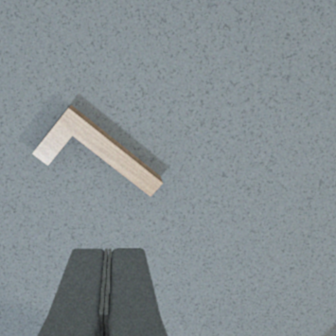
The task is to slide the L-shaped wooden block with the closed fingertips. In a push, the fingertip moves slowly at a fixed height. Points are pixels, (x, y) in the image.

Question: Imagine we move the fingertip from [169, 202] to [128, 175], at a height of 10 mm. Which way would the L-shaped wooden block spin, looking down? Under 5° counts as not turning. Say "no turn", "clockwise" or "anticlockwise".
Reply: no turn
